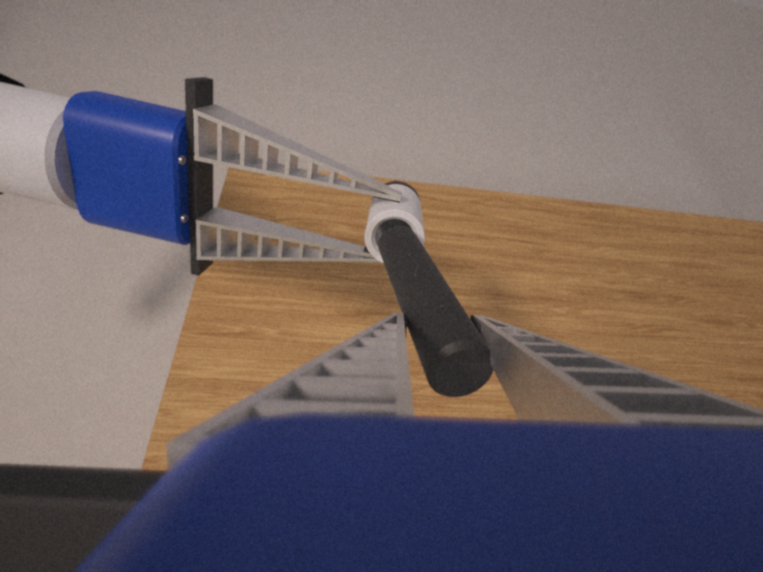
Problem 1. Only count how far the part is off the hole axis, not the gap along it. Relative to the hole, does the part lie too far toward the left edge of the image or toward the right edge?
It lies too far toward the right edge.
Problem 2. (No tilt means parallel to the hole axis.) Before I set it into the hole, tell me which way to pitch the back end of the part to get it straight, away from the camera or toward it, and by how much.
Away from the camera by 3°
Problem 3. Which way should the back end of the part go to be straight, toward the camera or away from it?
Away from the camera, by 3°.
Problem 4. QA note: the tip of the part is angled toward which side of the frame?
Left
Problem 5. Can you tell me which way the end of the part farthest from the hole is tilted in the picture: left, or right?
Right
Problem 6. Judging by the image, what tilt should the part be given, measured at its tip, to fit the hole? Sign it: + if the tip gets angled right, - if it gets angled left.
11°
